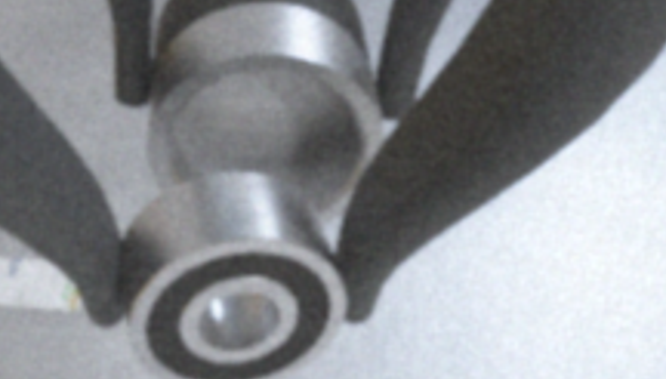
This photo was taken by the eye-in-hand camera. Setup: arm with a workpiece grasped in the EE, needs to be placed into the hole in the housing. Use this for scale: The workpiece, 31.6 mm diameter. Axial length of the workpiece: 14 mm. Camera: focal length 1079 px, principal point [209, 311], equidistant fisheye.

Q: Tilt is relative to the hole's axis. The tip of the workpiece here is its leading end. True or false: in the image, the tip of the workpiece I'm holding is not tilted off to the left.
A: False

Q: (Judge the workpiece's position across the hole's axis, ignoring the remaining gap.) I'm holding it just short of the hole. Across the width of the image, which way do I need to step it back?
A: To the right.
